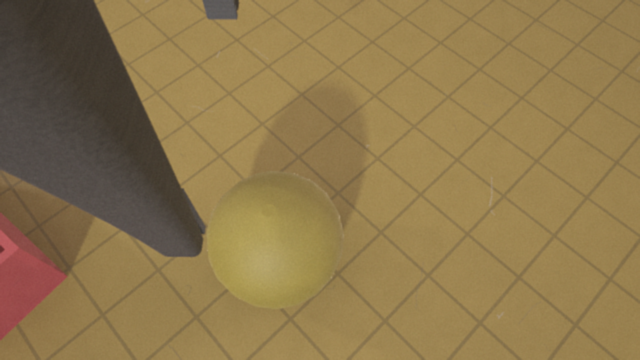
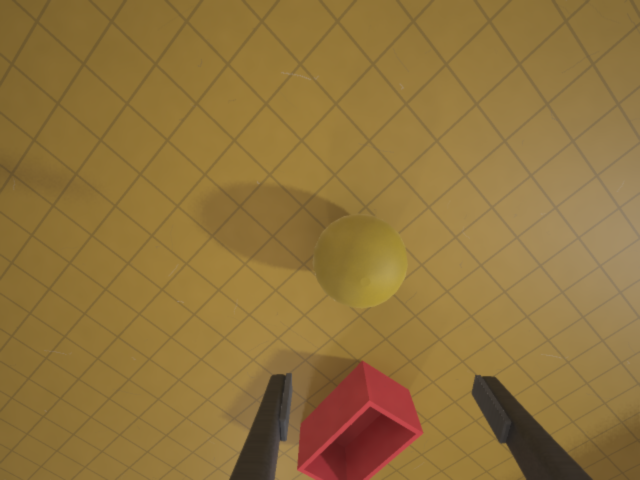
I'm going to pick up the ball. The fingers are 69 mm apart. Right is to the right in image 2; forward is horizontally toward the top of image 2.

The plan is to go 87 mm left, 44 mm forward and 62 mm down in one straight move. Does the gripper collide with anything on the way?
No
